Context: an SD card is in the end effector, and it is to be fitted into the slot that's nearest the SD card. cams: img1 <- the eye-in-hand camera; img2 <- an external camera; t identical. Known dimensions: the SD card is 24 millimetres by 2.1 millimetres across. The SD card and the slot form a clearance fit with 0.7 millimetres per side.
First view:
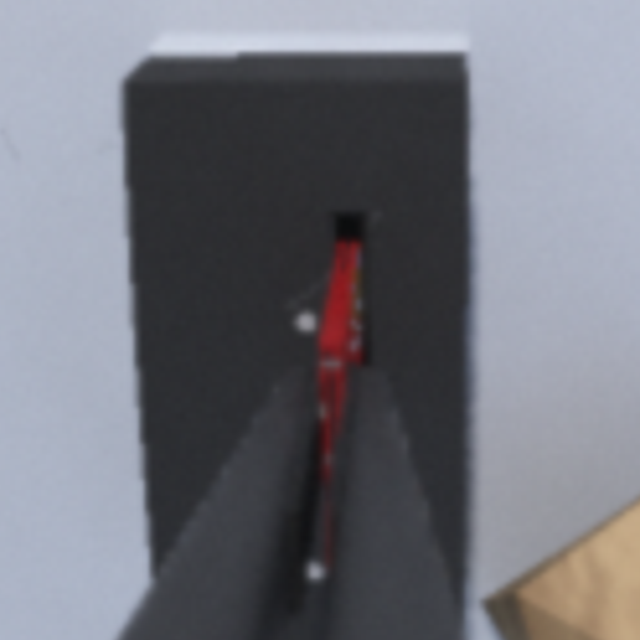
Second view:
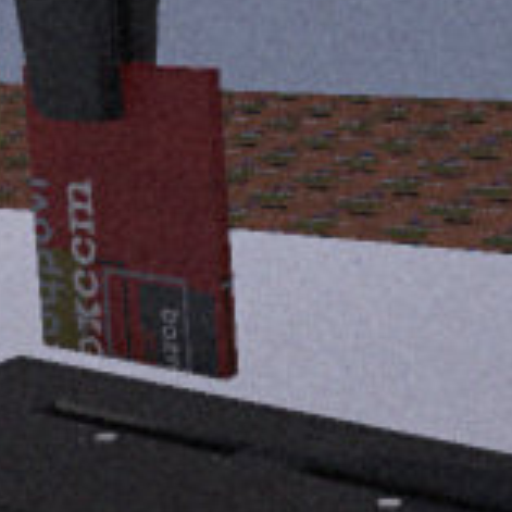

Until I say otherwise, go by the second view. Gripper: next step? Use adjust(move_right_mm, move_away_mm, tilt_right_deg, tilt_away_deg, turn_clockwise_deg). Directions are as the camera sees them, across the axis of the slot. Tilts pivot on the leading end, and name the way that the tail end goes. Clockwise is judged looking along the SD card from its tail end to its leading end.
adjust(-0.4, -0.1, 0, 0, 0)
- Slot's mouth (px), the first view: [350, 321]
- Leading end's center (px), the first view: [350, 345]
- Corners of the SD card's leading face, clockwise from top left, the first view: [339, 242], [358, 242], [361, 443], [343, 443]
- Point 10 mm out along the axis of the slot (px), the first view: [346, 351]
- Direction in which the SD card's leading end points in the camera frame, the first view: [0.00, -0.26, 0.97]
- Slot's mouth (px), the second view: [137, 426]
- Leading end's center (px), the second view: [137, 360]
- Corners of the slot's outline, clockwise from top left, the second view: [35, 410], [55, 402], [248, 444], [227, 454]
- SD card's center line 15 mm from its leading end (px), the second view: [127, 223]
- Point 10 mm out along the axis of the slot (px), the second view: [131, 336]
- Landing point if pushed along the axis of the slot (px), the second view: [141, 426]
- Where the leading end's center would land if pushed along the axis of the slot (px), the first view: [353, 323]
